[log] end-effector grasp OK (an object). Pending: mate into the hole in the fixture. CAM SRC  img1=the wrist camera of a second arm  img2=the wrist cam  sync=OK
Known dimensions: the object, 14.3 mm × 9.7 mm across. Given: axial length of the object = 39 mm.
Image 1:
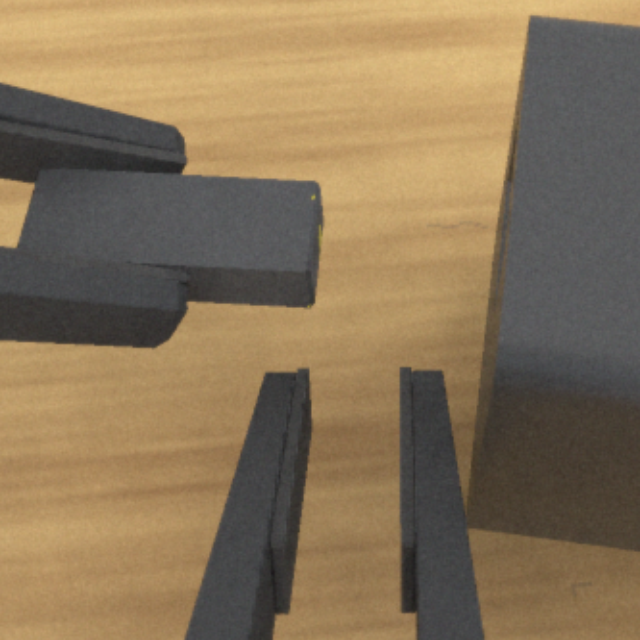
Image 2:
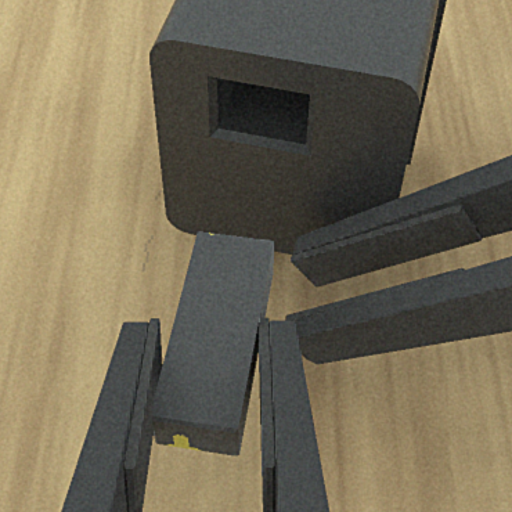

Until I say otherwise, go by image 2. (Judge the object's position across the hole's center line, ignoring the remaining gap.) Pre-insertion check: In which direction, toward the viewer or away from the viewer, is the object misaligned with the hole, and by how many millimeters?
Away from the viewer, 10.6 mm
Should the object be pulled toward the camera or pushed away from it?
pulled
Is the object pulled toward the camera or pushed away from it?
pushed
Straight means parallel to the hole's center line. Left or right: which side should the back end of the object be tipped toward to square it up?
Left
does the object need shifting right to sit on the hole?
no
